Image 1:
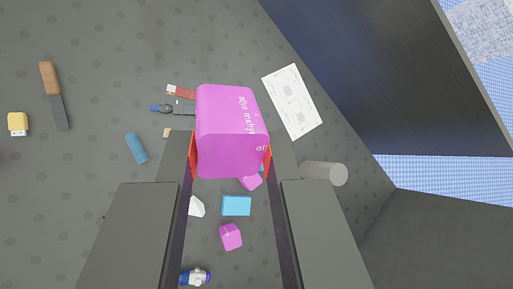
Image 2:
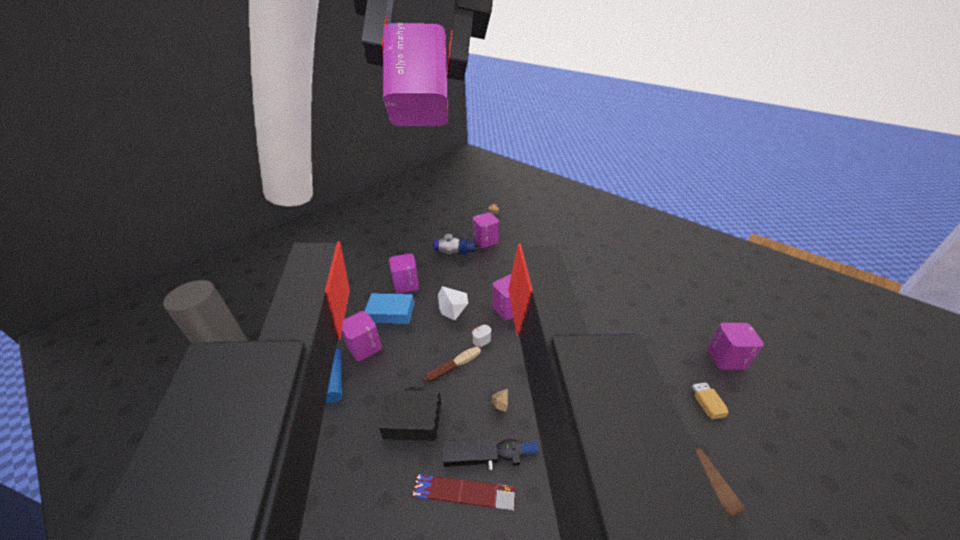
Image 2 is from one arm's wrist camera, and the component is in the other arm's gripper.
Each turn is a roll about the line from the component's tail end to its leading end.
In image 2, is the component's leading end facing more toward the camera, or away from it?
Toward
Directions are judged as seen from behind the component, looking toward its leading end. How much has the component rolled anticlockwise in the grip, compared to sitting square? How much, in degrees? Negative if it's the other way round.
-6
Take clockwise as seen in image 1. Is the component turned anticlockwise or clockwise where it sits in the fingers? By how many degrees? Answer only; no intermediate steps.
6° clockwise
